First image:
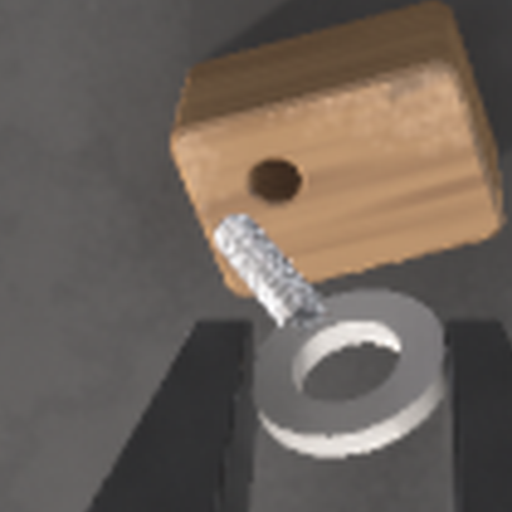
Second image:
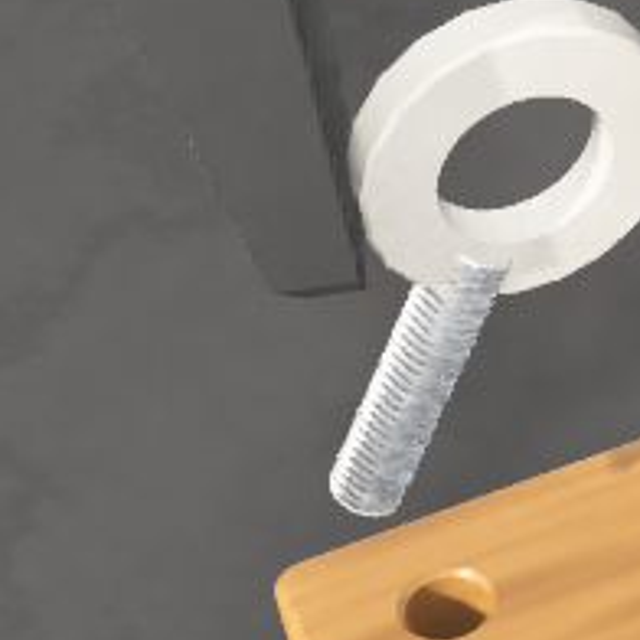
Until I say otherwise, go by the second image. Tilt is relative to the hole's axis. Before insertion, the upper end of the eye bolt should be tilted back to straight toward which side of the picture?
Left

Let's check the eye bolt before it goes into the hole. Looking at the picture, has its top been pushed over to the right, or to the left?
Right

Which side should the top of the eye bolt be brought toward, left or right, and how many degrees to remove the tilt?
Left, 28°

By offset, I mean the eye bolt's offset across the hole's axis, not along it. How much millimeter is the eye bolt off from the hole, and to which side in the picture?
4 mm to the left

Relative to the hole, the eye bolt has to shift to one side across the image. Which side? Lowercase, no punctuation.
right
